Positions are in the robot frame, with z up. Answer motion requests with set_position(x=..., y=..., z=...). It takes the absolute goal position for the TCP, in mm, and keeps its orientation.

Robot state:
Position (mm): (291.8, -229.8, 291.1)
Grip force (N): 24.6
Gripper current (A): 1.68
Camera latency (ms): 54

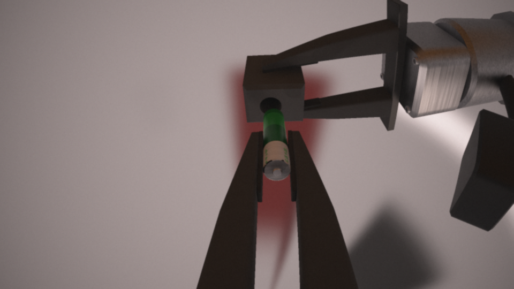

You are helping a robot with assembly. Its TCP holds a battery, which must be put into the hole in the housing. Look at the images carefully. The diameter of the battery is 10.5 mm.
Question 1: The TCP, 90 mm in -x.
set_position(x=201.8, y=-229.8, z=291.1)

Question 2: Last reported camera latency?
54 ms
